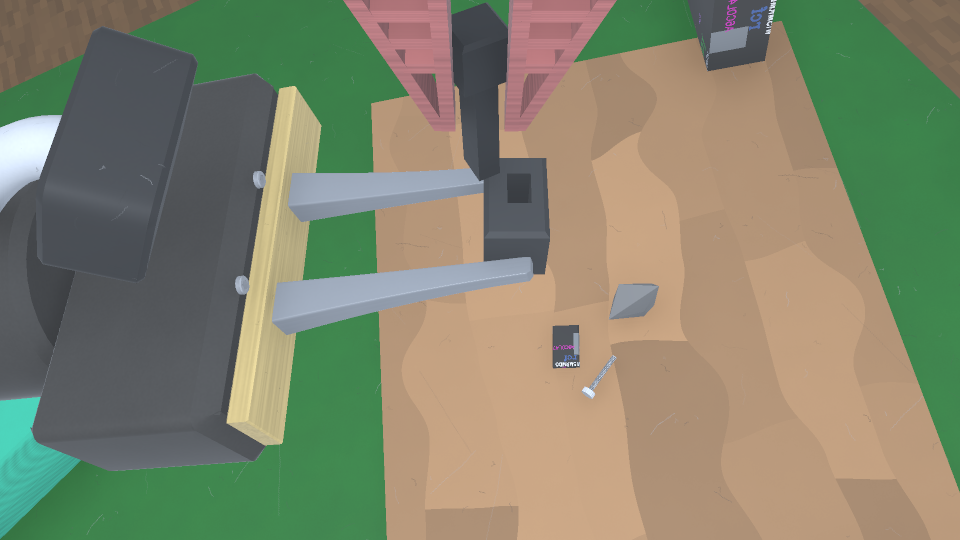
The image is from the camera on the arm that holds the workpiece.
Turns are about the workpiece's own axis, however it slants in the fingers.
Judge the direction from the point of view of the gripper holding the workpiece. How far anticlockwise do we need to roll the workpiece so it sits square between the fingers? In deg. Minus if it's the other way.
-27
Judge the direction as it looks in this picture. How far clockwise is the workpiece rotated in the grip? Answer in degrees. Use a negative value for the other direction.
-27
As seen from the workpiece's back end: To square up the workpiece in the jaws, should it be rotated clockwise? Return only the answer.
Yes
